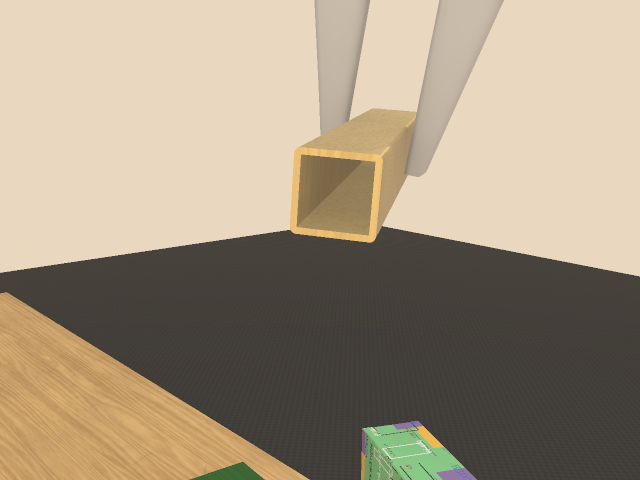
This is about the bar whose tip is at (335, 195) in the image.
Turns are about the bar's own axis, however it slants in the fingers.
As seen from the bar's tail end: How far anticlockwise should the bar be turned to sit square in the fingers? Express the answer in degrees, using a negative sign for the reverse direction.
6

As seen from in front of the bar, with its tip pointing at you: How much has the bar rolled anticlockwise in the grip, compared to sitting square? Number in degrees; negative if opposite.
6

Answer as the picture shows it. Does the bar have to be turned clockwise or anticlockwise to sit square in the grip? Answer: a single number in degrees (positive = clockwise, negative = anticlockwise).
6

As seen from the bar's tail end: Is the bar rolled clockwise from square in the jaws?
Yes
